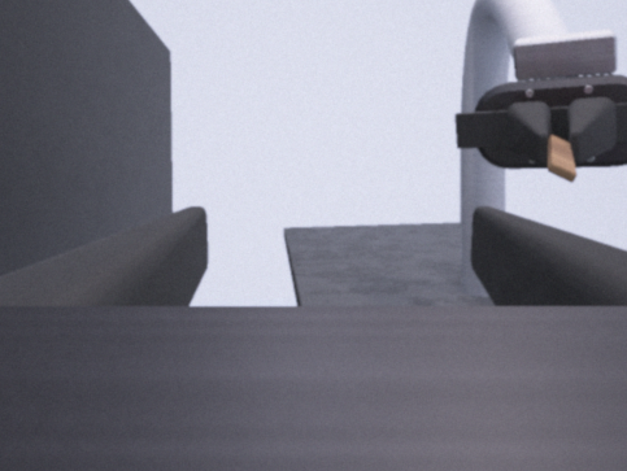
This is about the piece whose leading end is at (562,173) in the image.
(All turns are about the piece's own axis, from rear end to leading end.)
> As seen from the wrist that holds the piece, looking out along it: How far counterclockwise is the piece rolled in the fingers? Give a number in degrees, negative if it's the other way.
29
